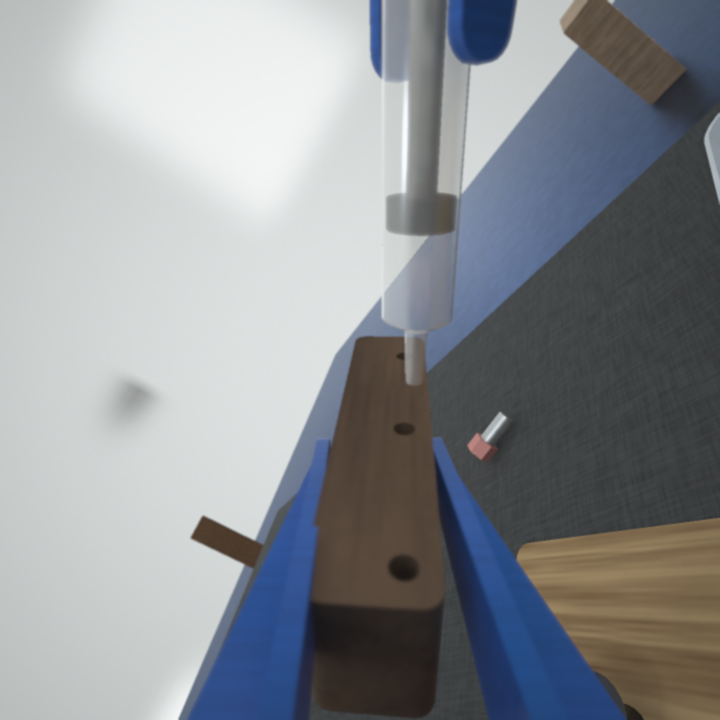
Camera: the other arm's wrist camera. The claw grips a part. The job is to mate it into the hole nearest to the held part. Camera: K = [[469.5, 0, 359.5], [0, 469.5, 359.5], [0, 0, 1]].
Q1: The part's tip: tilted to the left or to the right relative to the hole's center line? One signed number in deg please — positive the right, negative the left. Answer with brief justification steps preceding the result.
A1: Tip at (414, 381)
50 mm back along its center line: (423, 140)
If it were straight, that would be at (423, 140)
The difference has a component of 0.0 px to the right
At about 5.54 px/mm, that's 0.0 / 5.54 = 0.0 mm
Its tail end leans asin(0.0 / 50) = 0° that way
Answer: 0

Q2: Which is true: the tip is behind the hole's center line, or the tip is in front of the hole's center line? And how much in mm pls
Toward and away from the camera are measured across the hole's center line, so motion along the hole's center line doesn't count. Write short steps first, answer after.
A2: Tip at (414, 381), hole at (404, 428)
Gap along the axis ≈ 12.9 mm
Pushed straight in, it lands at (412, 427)
Its miss has a component of 1.4 px away from the viewer
Scale that way ≈ 2.38 px/mm
Offset = 1.4 / 2.38 = 0.6 mm
Answer: 0.6 mm behind

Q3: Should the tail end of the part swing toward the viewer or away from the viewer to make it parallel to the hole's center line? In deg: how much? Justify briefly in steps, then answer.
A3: If it were straight, the part would be seen about 61° from end-on
It's seen about 61° from end-on
Its tail end leans 61 - 61 = 0°
Answer: 0°
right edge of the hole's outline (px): (415, 429)
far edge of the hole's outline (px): (404, 422)
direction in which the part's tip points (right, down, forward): [0.02, 0.89, 0.45]
